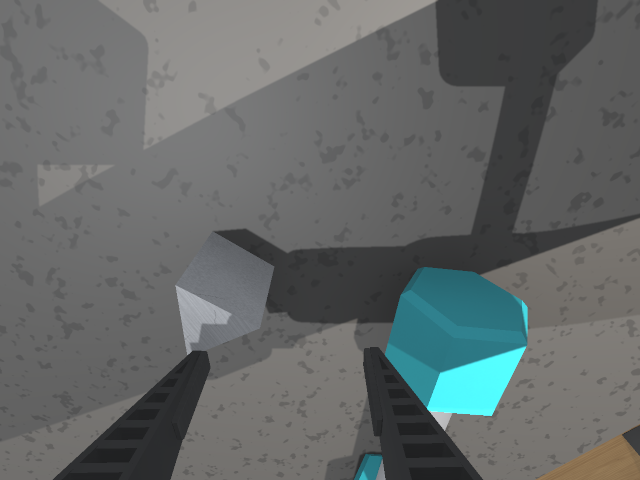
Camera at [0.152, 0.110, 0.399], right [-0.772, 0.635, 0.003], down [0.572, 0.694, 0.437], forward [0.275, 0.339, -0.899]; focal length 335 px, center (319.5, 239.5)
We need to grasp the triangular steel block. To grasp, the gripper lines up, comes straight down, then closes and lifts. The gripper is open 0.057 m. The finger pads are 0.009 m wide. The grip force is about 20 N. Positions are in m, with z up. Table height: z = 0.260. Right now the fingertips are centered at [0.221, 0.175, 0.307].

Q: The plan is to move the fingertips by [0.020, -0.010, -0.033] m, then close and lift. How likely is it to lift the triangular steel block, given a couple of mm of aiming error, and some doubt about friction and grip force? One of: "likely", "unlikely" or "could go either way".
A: could go either way

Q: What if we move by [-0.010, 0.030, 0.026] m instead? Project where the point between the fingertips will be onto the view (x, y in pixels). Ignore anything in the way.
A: [365, 456]

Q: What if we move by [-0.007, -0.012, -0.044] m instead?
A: [287, 265]
